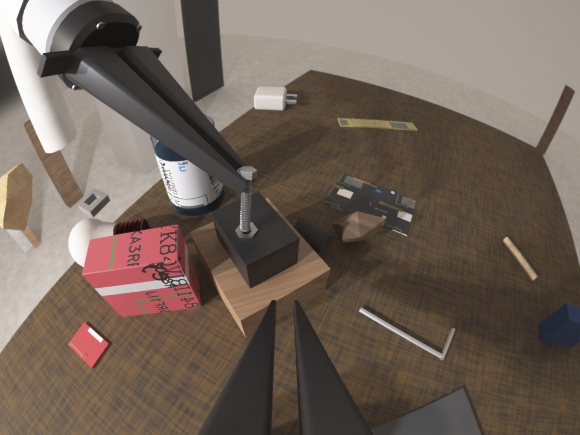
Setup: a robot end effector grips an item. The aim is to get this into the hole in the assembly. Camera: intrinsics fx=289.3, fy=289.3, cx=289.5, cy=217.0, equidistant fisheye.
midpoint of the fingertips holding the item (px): (248, 186)
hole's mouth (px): (246, 229)
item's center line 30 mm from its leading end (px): (246, 182)
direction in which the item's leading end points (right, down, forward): [-0.11, 0.87, 0.49]
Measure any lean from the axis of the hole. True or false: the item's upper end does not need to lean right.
true
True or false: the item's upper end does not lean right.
false
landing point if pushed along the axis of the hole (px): (245, 231)
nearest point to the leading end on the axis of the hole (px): (246, 227)
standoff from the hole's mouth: 2.4 mm
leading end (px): (244, 229)
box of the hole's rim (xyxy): [241, 225, 251, 234]
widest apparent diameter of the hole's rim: 11 px
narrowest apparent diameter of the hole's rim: 8 px
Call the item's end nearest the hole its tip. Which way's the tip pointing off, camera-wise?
Toward the camera.
